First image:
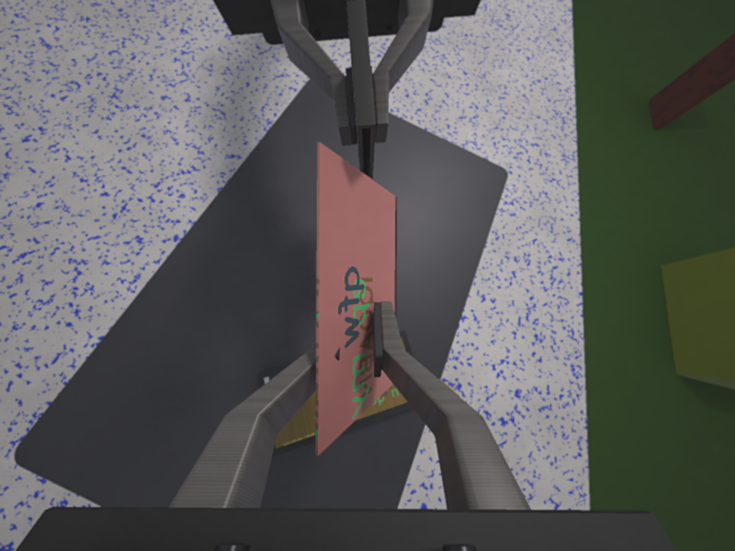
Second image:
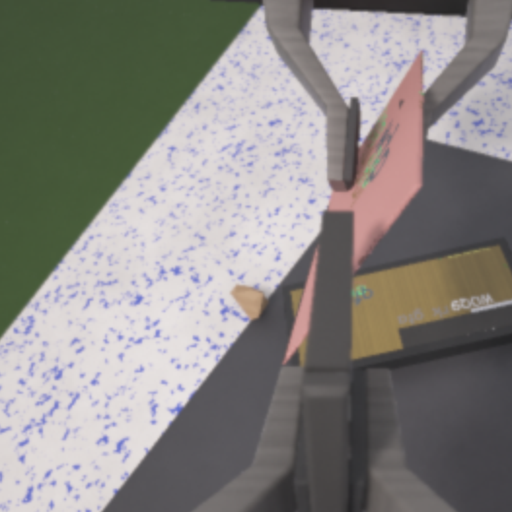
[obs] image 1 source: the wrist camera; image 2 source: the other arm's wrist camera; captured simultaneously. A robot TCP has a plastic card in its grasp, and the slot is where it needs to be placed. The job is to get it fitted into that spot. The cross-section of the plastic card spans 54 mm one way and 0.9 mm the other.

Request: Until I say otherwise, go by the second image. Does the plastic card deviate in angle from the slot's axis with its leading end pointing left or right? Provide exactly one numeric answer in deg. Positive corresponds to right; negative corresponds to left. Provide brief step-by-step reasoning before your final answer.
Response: Leading end at (340, 288)
50 mm back along its center line: (363, 177)
If it were straight, that would be at (346, 175)
The difference has a component of 16.7 px right
At about 3.68 px/mm, that's 16.7 / 3.68 = 4.5 mm
Its tail end leans asin(4.5 / 50) = 5° that way, so its leading end points left
Answer: -5
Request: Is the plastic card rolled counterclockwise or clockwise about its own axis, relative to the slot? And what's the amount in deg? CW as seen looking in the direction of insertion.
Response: 30° counterclockwise
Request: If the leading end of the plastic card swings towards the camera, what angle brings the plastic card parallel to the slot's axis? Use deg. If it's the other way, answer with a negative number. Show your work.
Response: Leading end at (340, 288)
50 mm back along its center line: (363, 177)
If it were straight, that would be at (346, 175)
The difference has a component of 0.1 px away from the camera
At about 3.43 px/mm, that's 0.1 / 3.43 = 0.0 mm
Its tail end leans asin(0.0 / 50) = 0° that way
Answer: 0
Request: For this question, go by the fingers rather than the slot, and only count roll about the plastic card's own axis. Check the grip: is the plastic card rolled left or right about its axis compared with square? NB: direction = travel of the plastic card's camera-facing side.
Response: Right
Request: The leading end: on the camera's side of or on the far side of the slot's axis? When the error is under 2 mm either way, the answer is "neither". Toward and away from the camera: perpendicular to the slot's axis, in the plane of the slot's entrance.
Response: Camera's side
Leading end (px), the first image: (367, 176)
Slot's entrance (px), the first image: (366, 169)
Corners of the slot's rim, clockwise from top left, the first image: (362, 128), (370, 127), (369, 193), (364, 193)
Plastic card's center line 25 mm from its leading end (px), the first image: (367, 244)
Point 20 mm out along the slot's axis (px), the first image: (370, 219)
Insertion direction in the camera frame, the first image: [-0.08, -1.00, 0.00]
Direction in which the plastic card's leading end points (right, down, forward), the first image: [0.01, -1.00, 0.00]
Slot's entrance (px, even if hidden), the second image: (338, 338)
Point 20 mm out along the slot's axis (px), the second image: (341, 279)
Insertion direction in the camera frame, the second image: [0.00, 0.67, -0.74]
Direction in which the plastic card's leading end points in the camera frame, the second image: [-0.09, 0.66, -0.74]
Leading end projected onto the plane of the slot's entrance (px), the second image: (339, 308)
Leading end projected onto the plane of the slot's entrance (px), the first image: (366, 160)
